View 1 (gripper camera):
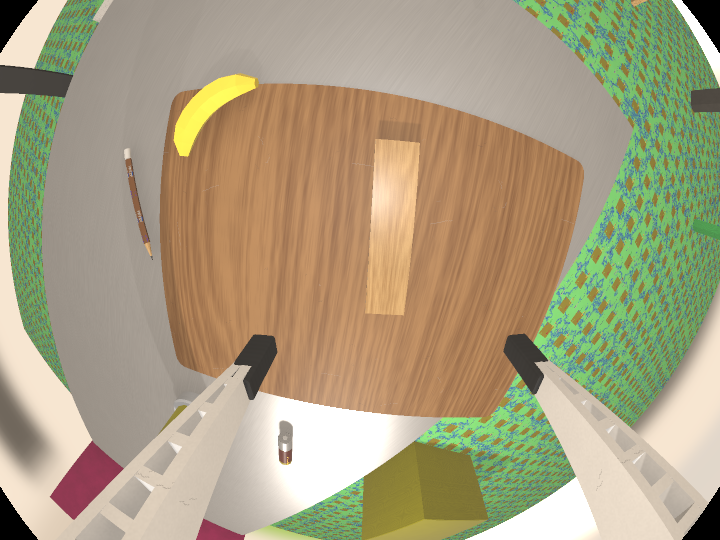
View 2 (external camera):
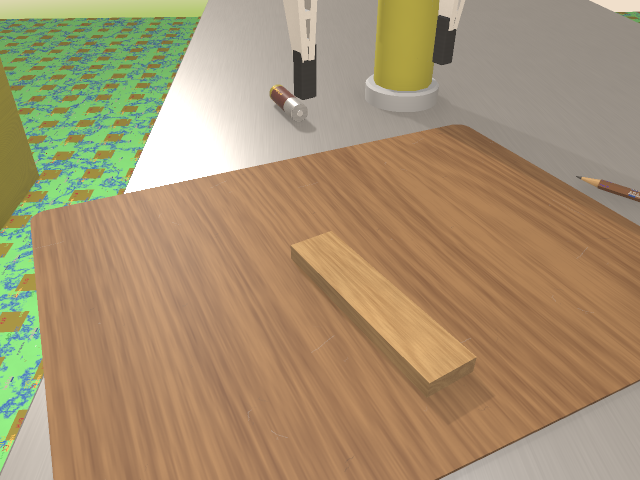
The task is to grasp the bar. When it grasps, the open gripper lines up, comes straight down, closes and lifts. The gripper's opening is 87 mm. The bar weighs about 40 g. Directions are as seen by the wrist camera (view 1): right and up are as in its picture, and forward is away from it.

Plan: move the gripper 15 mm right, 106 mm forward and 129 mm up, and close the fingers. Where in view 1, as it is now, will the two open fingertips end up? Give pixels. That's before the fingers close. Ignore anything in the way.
[341, 145] and [445, 149]

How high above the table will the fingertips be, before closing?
7 mm

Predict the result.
It's held firmly, and lifts cleanly.

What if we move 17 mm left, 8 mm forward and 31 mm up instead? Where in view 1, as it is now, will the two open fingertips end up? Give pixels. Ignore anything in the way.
[242, 262] and [462, 264]

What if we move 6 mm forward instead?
[281, 340] and [497, 340]
